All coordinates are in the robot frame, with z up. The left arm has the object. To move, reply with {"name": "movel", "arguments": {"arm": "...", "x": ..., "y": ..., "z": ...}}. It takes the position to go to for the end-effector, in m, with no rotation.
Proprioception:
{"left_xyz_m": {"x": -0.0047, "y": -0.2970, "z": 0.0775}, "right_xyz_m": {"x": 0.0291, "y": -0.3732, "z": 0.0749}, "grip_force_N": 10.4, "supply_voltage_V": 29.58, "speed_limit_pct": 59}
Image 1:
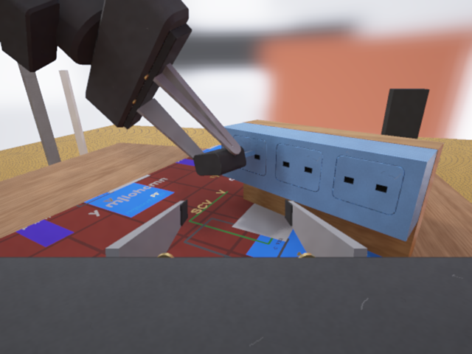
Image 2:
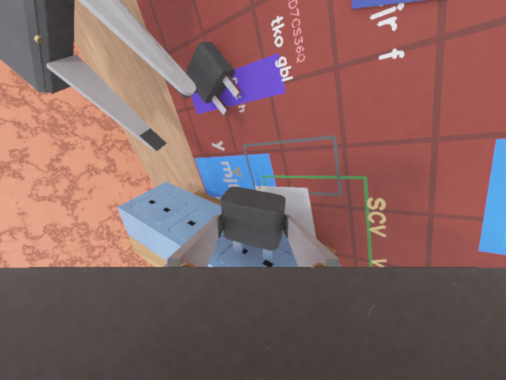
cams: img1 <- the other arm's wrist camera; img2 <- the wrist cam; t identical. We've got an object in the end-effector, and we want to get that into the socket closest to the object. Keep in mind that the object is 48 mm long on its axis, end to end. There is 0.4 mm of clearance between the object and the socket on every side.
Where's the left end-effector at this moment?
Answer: {"x": -0.0047, "y": -0.2970, "z": 0.0775}

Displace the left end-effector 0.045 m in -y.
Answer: {"name": "movel", "arguments": {"arm": "left", "x": -0.0047, "y": -0.3420, "z": 0.0775}}
